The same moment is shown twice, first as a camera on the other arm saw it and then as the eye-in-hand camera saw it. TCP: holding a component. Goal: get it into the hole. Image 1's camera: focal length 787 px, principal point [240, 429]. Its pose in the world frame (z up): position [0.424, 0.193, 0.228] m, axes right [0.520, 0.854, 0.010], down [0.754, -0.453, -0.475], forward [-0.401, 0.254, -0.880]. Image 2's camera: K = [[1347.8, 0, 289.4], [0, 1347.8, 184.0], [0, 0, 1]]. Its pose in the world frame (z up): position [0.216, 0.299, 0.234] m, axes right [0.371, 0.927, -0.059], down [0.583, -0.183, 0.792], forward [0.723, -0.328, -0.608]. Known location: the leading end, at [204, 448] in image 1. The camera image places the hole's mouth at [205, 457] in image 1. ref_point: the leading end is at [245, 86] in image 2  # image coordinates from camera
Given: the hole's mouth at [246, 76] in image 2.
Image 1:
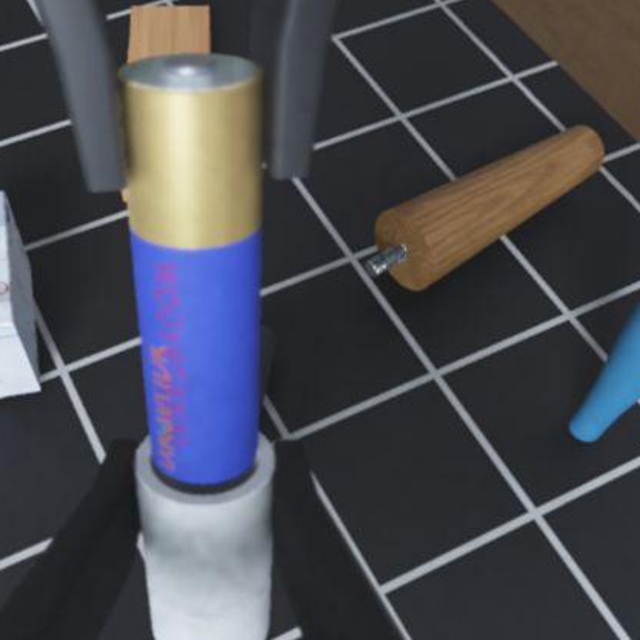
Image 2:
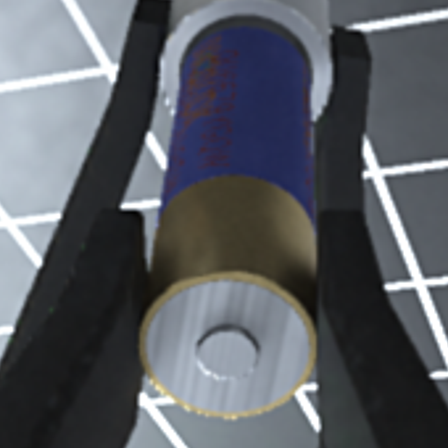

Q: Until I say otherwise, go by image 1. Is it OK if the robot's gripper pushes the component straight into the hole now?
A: Yes. It's lined up and straight, so push it straight in.

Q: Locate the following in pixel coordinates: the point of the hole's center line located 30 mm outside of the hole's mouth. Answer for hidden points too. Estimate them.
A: [200, 328]

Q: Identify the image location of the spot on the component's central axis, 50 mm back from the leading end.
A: [195, 205]

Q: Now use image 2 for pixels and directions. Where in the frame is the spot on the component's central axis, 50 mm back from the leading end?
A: [234, 254]

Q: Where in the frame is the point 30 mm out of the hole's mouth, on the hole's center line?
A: [240, 167]

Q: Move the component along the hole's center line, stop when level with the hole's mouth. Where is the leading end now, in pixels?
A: [246, 79]

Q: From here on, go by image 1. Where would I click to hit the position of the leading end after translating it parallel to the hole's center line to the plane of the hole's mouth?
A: [205, 458]
